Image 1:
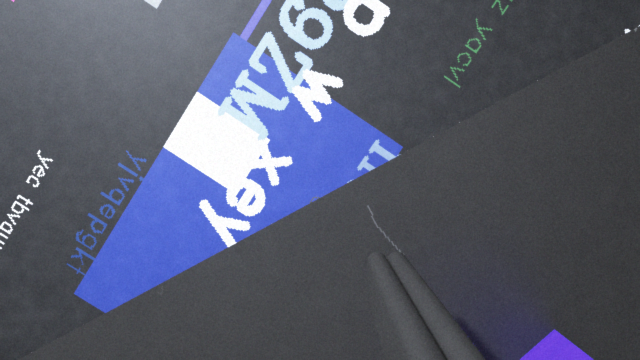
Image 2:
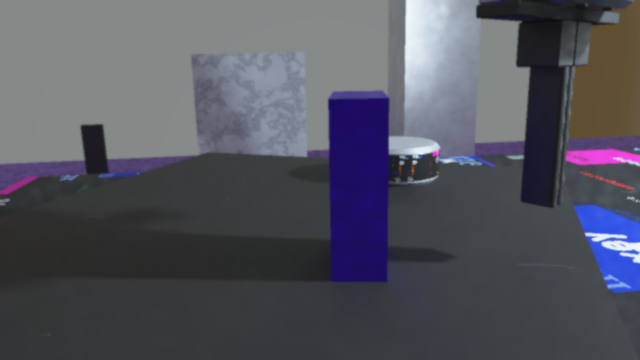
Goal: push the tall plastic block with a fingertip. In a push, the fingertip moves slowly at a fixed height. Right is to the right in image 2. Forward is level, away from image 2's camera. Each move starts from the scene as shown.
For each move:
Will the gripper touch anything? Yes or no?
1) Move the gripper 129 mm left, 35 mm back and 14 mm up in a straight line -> Yes
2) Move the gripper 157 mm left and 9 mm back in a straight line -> Yes
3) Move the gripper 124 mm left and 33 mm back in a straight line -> Yes
